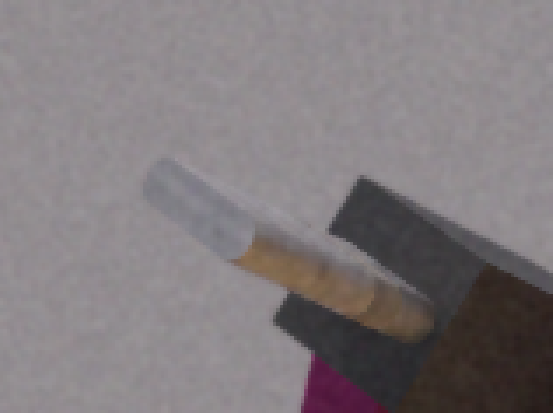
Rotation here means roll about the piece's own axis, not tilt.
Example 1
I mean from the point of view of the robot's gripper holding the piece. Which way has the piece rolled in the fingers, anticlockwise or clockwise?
Anticlockwise

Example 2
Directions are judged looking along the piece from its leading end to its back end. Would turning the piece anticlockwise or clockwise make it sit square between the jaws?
Anticlockwise

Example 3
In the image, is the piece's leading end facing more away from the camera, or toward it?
Toward
